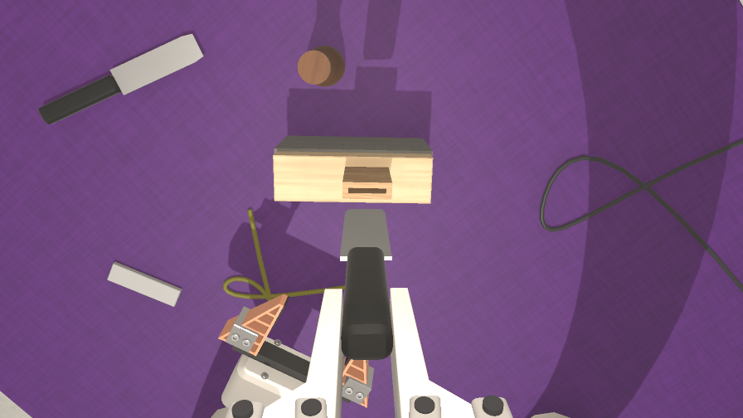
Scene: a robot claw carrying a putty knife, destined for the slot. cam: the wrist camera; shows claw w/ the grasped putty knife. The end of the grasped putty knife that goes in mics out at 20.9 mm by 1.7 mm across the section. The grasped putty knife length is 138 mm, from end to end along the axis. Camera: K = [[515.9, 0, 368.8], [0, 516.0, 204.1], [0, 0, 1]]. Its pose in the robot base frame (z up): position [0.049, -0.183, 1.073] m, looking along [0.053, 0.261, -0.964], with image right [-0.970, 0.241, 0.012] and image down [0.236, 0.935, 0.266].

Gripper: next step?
Move the putty knife 1.5 mm right and 3.6 mm up in the image. Then push it straight in.
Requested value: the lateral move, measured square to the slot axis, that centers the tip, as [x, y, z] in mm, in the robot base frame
[-2.3, -3.1, 0.0]
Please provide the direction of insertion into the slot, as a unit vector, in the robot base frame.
[0.00, 0.00, -1.00]
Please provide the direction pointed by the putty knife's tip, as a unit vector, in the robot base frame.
[0.00, 0.00, -1.00]
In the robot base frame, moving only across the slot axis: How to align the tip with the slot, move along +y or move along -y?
-y
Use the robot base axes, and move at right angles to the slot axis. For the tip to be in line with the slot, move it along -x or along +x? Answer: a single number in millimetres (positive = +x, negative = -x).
-2.3
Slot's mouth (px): (367,190)
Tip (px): (365,209)
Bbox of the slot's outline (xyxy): [348, 187, 386, 193]
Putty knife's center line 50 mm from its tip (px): (365,240)
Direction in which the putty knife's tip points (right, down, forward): [-0.01, -0.27, 0.96]
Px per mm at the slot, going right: 1.7
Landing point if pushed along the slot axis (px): (364,196)
